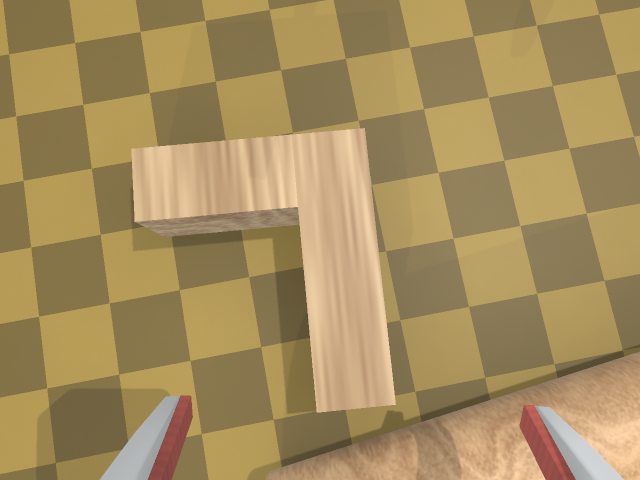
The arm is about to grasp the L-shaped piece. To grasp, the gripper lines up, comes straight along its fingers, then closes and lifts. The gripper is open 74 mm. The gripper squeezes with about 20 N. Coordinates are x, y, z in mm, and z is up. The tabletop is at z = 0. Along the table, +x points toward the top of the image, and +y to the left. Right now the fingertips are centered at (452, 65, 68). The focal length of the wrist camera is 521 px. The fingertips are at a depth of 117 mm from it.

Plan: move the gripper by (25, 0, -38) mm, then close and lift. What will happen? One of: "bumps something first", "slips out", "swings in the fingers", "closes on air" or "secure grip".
secure grip
